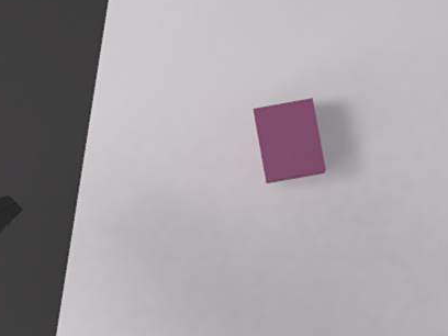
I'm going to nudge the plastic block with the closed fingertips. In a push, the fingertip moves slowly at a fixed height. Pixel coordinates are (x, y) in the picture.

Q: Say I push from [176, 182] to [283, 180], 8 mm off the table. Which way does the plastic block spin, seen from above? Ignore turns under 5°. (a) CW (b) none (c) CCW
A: c
